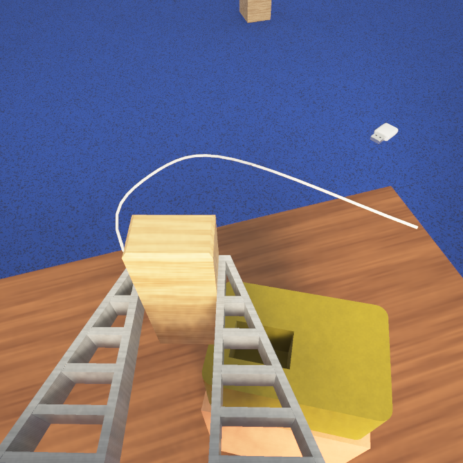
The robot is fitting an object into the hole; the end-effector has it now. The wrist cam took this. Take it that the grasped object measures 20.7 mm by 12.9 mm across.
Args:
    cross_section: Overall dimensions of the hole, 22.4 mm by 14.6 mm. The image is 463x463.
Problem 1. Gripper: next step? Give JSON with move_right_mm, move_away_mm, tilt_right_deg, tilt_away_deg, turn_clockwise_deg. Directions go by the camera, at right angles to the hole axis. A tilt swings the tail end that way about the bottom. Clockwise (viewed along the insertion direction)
{"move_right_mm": 24.3, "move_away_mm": -2.6, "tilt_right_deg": 0, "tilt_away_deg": 0, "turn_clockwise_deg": 11}
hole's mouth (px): (261, 344)
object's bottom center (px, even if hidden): (192, 326)
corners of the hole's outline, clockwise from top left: (236, 320), (294, 331), (289, 369), (228, 357)
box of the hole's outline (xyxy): [228, 320, 294, 369]
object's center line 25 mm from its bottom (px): (184, 291)
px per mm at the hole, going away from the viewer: 2.6
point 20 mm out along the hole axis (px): (264, 321)
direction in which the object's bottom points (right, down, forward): [0.02, 0.61, 0.79]
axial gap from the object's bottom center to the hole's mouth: 14 mm
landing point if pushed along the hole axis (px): (196, 341)
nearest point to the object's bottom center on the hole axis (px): (263, 329)
